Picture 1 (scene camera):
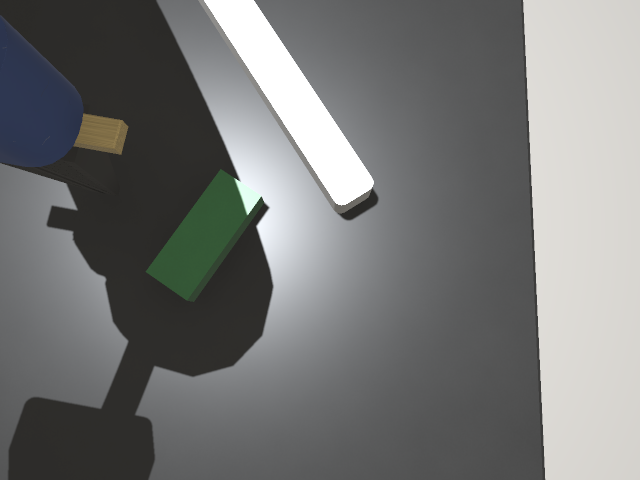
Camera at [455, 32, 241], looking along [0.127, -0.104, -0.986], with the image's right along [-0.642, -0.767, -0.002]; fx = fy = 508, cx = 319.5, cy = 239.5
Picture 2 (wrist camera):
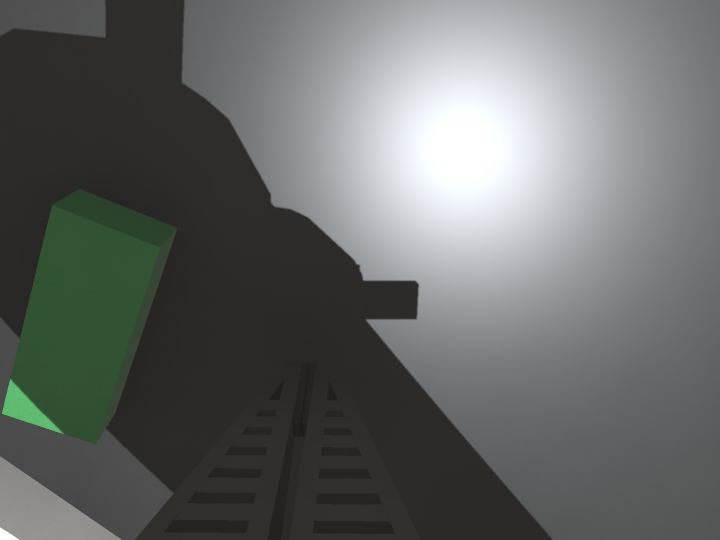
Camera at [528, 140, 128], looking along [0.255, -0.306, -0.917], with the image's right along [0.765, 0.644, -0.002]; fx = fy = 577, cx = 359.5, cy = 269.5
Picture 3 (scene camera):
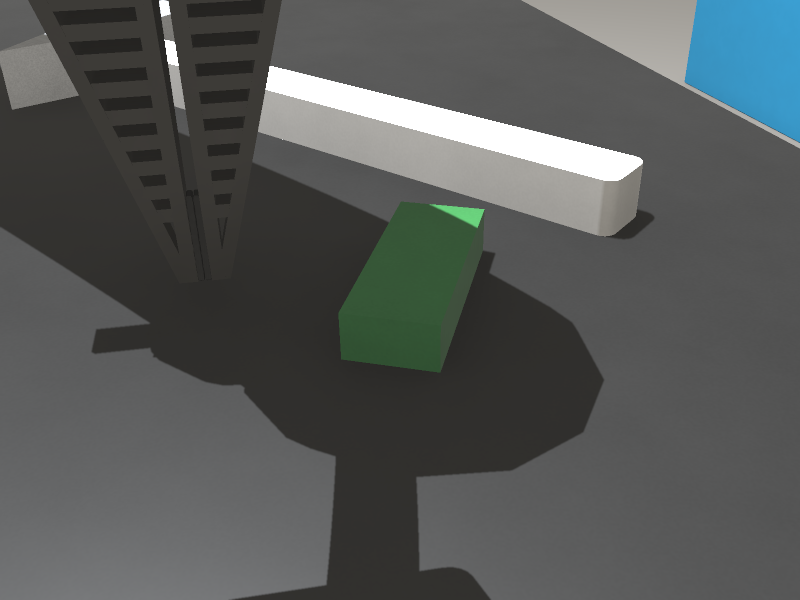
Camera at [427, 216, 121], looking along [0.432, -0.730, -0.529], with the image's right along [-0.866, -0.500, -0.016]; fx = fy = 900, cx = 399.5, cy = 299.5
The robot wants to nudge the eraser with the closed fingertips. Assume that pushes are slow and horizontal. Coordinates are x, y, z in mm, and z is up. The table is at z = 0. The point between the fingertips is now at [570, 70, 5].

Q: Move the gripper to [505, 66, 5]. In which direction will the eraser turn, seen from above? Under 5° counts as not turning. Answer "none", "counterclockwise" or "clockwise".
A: counterclockwise

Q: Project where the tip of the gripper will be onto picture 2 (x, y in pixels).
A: [71, 222]

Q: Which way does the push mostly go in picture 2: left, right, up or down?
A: left

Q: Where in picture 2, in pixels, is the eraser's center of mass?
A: [87, 322]
